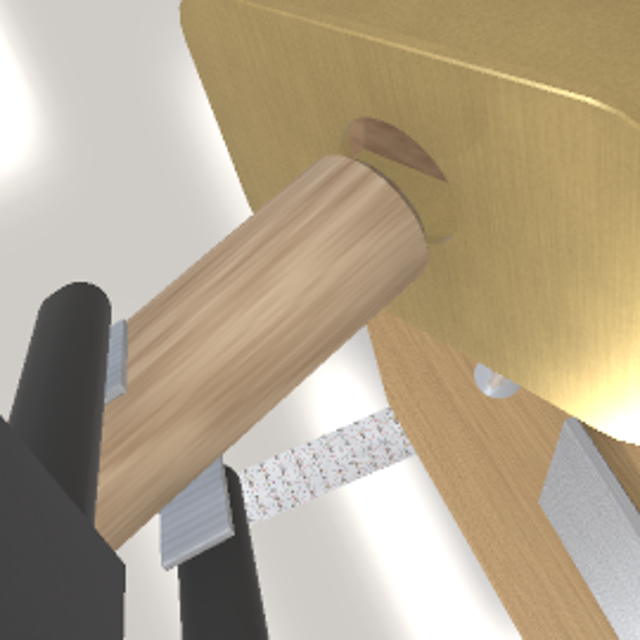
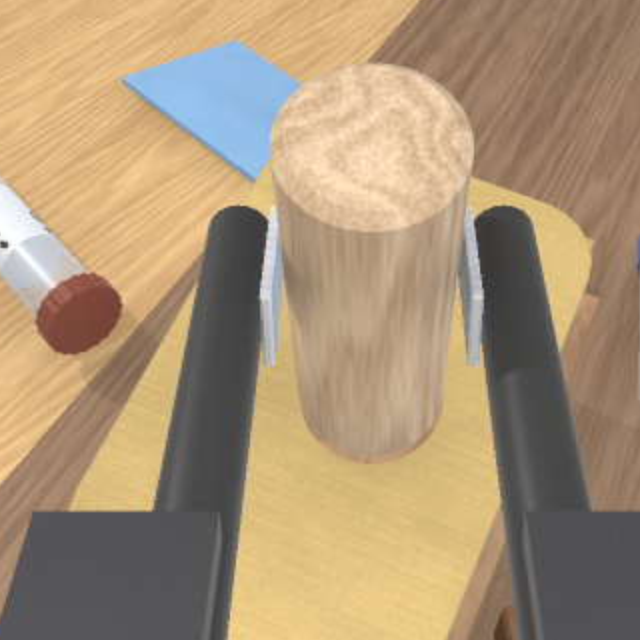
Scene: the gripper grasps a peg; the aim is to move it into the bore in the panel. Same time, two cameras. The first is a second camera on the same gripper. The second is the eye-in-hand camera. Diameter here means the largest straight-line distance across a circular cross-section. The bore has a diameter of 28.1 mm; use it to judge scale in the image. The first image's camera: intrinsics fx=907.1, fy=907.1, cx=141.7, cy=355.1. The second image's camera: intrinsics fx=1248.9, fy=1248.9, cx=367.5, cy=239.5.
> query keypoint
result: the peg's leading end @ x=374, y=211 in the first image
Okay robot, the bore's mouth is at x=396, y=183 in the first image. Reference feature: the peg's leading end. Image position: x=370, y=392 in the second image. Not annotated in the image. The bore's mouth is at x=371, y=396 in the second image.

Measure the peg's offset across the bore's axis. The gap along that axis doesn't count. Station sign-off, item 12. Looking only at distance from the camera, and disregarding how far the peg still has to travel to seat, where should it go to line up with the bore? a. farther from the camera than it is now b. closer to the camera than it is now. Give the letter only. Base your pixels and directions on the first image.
a

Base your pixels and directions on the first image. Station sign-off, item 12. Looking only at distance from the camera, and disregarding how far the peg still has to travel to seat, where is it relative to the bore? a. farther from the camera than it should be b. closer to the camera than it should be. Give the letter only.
b
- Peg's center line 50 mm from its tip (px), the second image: x=371, y=263

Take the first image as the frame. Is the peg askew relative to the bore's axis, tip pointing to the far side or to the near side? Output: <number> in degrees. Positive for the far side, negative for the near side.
1
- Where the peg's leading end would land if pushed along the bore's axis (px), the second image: x=370, y=409

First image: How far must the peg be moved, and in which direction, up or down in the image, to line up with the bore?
1.4 mm up

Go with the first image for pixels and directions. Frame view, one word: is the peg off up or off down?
down
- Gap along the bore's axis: 8.2 mm
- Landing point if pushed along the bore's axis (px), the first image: x=407, y=184
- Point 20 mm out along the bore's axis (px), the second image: x=371, y=350
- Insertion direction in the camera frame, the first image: [0.75, -0.64, 0.18]
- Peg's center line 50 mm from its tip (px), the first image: x=165, y=394

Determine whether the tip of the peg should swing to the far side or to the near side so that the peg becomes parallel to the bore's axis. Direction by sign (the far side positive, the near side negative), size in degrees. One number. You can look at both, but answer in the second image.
-1
